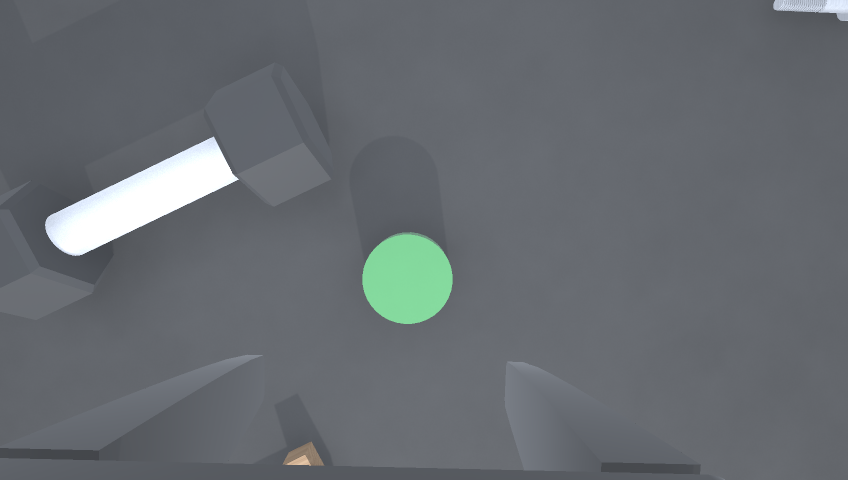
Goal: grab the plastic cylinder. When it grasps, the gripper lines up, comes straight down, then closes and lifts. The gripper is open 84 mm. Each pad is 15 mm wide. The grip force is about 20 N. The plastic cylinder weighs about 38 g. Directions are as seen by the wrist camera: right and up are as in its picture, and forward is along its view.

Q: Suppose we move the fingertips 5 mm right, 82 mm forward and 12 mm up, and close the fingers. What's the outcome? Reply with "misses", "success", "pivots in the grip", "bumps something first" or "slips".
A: misses

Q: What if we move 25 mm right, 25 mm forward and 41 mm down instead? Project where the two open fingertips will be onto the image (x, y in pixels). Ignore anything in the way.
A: (348, 460) and (555, 464)

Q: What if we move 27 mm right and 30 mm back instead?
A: (321, 409) and (620, 417)

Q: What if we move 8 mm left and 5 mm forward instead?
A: (246, 372) and (480, 378)

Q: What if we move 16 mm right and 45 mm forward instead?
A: (336, 345) and (522, 350)
